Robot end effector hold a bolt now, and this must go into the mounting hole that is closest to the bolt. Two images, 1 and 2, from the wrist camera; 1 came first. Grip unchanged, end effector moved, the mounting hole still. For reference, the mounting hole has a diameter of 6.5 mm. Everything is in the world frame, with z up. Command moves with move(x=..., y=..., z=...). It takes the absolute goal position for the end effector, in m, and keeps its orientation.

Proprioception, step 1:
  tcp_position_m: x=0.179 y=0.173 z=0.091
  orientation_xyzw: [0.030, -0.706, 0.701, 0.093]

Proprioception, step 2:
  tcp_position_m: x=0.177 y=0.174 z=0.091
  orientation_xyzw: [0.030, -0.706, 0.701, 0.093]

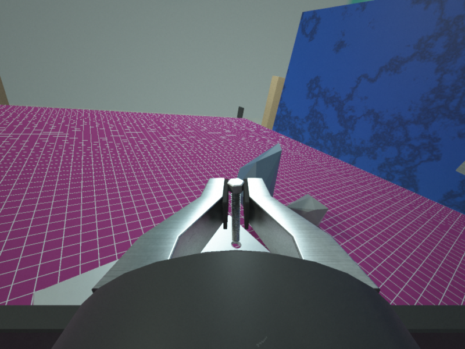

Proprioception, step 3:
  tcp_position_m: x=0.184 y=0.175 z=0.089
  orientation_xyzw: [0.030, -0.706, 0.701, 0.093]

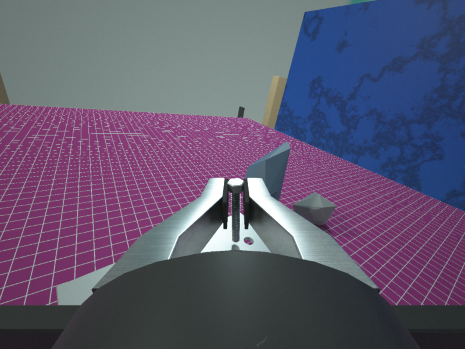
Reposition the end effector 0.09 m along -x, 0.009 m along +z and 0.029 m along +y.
move(x=0.094, y=0.204, z=0.098)
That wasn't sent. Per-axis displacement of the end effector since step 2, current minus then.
x=0.007 y=0.001 z=-0.002
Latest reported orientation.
[0.030, -0.706, 0.701, 0.093]
